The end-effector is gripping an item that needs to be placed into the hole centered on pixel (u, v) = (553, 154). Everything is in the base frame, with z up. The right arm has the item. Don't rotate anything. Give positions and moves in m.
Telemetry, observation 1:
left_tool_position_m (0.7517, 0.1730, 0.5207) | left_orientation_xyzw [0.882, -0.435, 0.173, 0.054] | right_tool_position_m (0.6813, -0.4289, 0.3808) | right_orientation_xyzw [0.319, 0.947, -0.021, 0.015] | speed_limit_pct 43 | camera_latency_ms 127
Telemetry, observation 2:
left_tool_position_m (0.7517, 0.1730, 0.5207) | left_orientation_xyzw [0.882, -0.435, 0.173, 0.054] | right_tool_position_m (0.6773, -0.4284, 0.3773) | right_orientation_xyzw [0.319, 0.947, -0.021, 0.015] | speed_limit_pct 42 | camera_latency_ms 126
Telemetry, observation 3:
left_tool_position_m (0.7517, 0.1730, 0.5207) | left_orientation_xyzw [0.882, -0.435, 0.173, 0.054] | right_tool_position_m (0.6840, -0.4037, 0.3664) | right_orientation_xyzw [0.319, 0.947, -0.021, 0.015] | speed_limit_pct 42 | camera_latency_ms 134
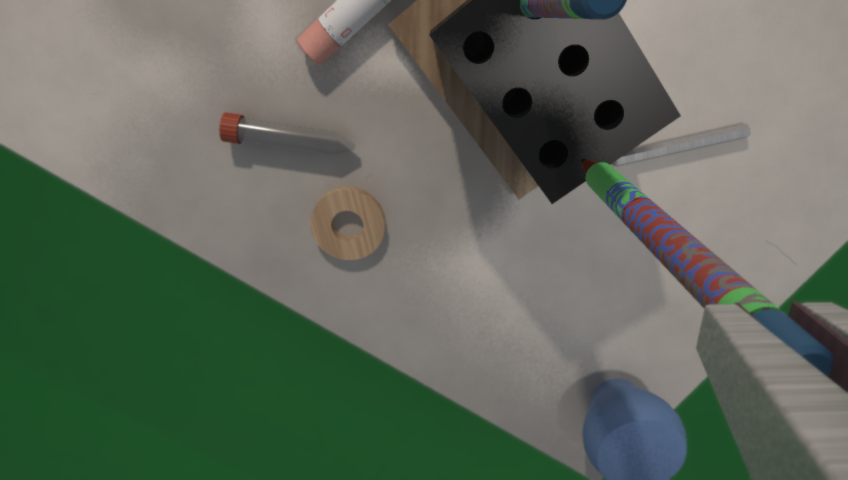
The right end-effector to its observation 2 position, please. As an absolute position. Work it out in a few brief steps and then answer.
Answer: Now at (0.6840, -0.4037, 0.3664)
Move by (-0.0067, -0.0247, 0.0109)
x: 0.6840 - 0.0067 = 0.6773
y: -0.4037 - 0.0247 = -0.4284
z: 0.3664 + 0.0109 = 0.3773
Answer: (0.6773, -0.4284, 0.3773)
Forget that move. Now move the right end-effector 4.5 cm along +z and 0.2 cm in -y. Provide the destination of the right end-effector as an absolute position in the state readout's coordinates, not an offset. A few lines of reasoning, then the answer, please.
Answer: Now at (0.6840, -0.4037, 0.3664)
Move by (0.0000, -0.0020, 0.0450)
x: 0.6840 + 0.0000 = 0.6840
y: -0.4037 - 0.0020 = -0.4057
z: 0.3664 + 0.0450 = 0.4114
Answer: (0.6840, -0.4057, 0.4114)
